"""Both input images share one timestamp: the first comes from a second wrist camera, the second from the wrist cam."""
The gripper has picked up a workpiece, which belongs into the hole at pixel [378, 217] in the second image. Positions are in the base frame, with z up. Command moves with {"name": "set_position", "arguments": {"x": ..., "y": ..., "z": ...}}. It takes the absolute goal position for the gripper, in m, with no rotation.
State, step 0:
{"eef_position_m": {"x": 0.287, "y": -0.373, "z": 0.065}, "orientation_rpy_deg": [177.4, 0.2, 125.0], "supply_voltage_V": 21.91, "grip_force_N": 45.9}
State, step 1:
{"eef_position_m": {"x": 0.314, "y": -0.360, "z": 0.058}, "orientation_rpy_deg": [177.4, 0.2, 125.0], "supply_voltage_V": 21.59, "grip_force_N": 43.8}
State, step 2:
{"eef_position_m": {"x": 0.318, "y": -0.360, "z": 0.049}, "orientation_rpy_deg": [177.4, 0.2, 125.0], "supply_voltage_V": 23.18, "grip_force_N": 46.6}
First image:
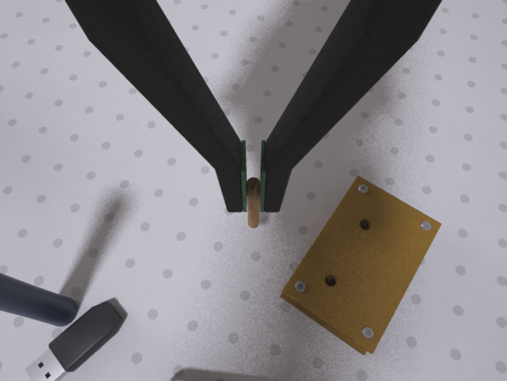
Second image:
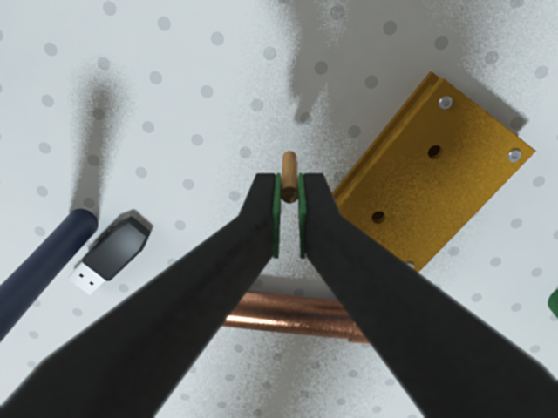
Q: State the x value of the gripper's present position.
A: 0.318 m
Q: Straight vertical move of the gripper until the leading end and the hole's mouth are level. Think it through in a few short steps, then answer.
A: Now at {"x": 0.318, "y": -0.360, "z": 0.049}
Move by {"x": 0.000, "y": 0.000, "z": -0.004}
x: 0.318 + 0.000 = 0.318
y: -0.360 + 0.000 = -0.360
z: 0.049 - 0.004 = 0.045
Answer: {"name": "set_position", "arguments": {"x": 0.318, "y": -0.360, "z": 0.045}}
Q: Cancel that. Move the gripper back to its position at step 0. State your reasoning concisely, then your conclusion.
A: Now at {"x": 0.318, "y": -0.360, "z": 0.049}
Move by {"x": -0.031, "y": -0.013, "z": 0.016}
x: 0.318 - 0.031 = 0.287
y: -0.360 - 0.013 = -0.373
z: 0.049 + 0.016 = 0.065
Answer: {"name": "set_position", "arguments": {"x": 0.287, "y": -0.373, "z": 0.065}}
